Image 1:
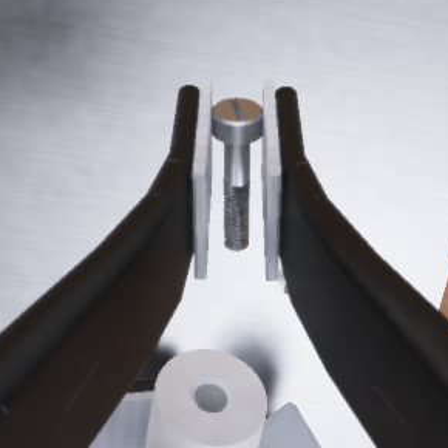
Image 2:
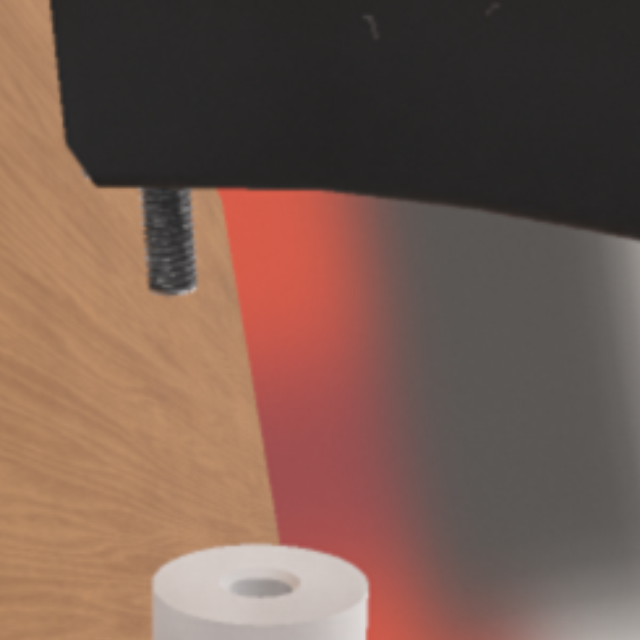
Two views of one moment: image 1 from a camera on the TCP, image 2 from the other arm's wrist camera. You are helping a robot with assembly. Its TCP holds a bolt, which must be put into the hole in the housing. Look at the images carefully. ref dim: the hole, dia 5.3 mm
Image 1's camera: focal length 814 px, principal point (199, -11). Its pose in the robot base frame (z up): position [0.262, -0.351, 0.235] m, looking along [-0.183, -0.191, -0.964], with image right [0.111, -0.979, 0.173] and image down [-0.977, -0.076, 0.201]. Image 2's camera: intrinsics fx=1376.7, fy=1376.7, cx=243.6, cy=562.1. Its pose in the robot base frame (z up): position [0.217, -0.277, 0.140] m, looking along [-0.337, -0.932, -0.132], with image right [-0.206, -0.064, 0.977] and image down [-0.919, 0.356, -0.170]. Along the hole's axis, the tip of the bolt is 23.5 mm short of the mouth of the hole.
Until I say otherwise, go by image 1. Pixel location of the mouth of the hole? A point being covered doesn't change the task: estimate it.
(211, 394)

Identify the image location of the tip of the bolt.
(236, 243)

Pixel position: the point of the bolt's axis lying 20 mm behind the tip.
(237, 129)

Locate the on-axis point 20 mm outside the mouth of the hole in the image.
(232, 295)

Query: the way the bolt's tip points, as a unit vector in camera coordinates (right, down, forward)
[0.01, 0.93, 0.37]

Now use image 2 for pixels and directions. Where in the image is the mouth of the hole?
(260, 582)

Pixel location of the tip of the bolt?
(172, 288)

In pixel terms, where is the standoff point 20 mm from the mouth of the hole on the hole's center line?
(263, 339)

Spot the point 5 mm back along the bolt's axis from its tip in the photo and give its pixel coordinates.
(167, 223)

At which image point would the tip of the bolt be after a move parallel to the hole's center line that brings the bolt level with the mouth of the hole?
(175, 573)

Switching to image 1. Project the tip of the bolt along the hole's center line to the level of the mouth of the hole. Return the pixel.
(212, 357)

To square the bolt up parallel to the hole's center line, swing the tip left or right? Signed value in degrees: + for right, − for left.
-9

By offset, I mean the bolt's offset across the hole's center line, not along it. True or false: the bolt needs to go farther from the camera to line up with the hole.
False
